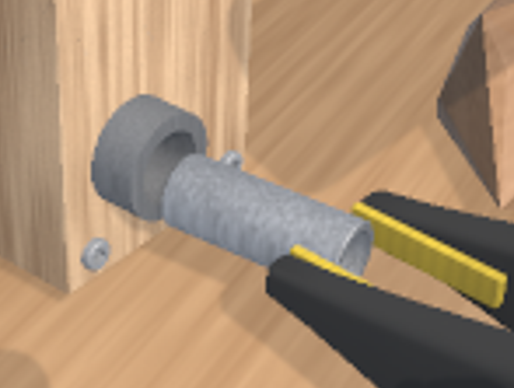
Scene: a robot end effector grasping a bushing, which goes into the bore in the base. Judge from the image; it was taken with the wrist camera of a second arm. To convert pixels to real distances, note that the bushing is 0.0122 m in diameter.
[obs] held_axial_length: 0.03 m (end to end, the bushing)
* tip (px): (184, 190)
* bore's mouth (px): (170, 167)
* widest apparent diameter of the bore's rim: 80 px
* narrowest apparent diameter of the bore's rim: 43 px
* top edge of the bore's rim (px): (187, 131)
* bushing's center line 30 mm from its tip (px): (353, 259)
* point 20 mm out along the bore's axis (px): (272, 217)
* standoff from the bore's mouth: 3.1 mm
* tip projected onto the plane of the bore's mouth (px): (169, 182)
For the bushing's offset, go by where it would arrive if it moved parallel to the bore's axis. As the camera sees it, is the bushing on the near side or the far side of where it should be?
the far side
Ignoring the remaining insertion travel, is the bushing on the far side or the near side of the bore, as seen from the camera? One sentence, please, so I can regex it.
It is on the far side.
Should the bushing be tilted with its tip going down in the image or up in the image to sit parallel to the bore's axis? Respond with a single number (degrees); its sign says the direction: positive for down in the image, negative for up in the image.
-3
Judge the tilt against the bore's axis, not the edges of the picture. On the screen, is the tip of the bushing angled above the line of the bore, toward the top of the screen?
No
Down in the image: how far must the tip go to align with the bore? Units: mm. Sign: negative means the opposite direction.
-2.1
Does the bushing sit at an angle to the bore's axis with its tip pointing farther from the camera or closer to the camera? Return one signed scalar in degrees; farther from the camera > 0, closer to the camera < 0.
-4
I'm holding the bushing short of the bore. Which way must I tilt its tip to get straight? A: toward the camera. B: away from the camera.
B
